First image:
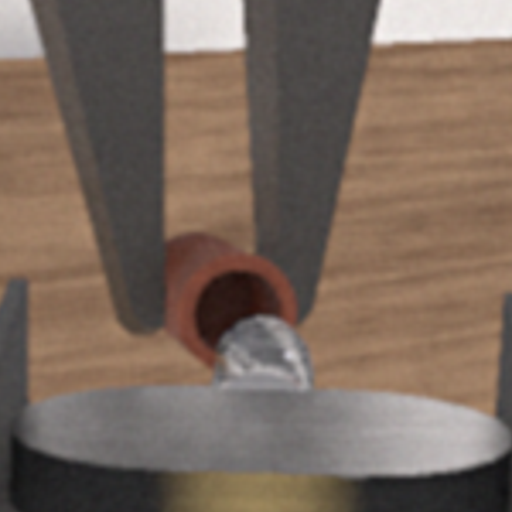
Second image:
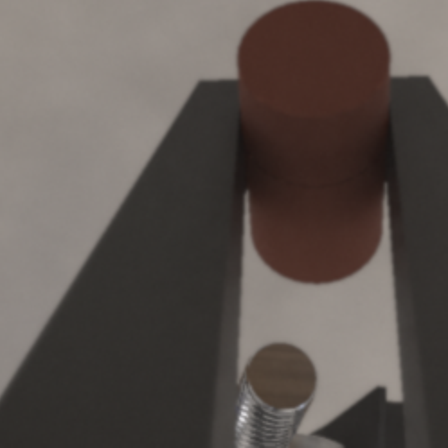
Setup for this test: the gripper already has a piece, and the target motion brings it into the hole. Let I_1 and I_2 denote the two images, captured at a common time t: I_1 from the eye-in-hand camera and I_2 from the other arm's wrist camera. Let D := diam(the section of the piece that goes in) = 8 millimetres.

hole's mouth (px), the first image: x=238, y=314
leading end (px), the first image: x=263, y=364
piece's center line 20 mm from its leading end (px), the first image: x=261, y=423
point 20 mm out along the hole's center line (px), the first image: x=286, y=347
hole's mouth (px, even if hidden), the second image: x=316, y=227
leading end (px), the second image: x=282, y=375
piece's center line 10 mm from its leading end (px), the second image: x=264, y=415
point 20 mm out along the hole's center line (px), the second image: x=318, y=338
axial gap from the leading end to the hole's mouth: 27.9 mm
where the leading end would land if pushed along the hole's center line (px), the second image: x=274, y=227
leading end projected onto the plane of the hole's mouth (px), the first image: x=200, y=316
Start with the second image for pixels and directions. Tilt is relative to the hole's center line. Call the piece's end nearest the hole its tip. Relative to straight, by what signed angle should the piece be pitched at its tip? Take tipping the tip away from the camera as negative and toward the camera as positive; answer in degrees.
-3°
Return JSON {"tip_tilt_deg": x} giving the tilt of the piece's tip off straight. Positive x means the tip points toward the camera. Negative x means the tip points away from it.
{"tip_tilt_deg": 3}
